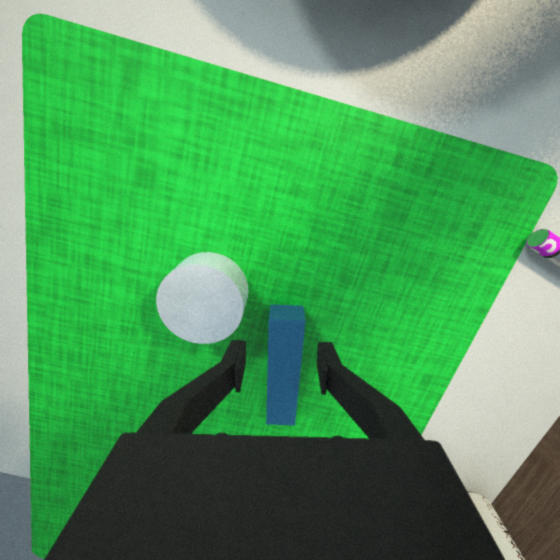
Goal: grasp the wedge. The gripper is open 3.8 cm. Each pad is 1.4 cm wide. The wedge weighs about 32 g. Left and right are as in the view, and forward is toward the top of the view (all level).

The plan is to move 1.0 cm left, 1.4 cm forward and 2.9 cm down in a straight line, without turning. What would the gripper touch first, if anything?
Nothing
